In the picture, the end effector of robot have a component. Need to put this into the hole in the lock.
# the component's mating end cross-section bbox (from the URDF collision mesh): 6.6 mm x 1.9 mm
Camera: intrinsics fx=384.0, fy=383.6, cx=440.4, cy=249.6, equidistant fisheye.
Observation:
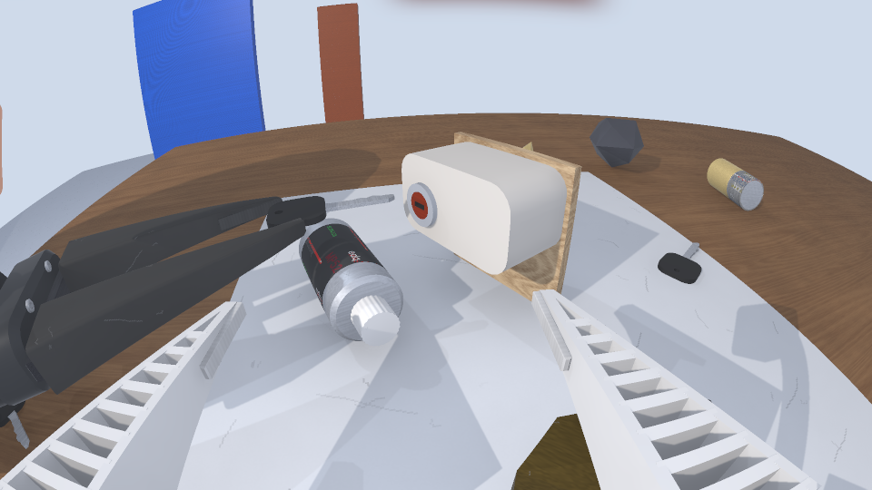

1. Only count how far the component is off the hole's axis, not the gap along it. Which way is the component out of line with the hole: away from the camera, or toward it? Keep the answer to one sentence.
It is out of line away from the camera.
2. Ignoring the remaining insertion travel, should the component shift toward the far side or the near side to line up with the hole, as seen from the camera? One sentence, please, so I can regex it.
It should shift toward the near side.
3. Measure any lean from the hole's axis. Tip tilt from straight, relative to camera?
19° toward the camera.
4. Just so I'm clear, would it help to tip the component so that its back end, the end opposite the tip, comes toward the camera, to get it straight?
Yes
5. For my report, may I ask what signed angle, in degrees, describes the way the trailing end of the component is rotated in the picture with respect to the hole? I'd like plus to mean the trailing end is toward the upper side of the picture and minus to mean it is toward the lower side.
+9°
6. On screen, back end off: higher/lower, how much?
Higher, 9°
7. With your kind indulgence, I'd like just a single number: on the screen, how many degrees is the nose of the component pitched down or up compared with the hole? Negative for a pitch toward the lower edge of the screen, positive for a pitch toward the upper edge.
-9°
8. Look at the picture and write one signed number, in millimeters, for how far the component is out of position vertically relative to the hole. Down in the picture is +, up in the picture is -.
-7.0 mm
